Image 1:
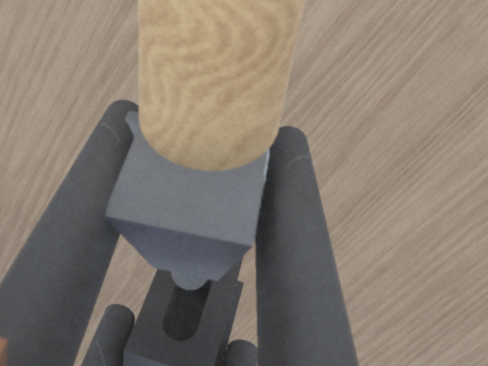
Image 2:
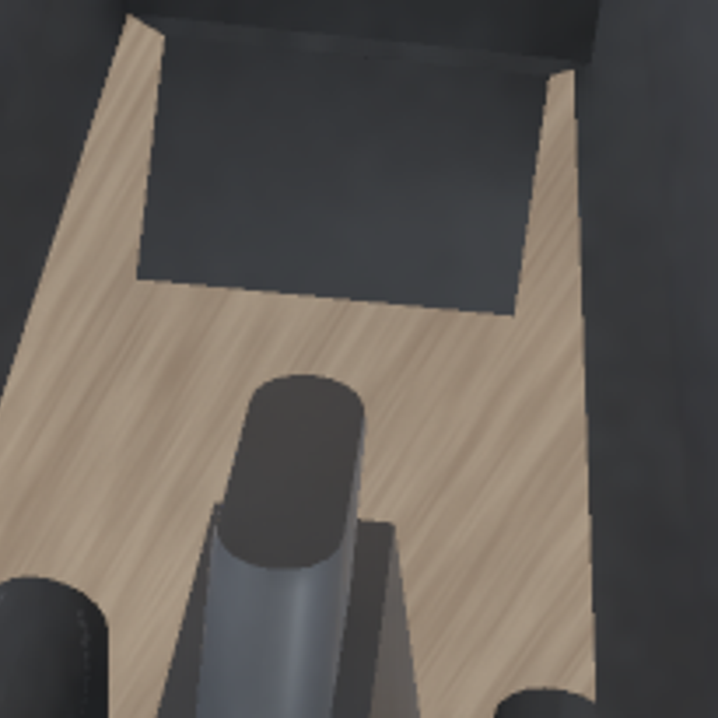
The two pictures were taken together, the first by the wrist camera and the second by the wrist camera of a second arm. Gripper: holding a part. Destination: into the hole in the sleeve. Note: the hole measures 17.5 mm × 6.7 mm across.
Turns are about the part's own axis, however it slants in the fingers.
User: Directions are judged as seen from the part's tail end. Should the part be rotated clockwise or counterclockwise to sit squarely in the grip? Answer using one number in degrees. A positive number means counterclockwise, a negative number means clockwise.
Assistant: 4.5
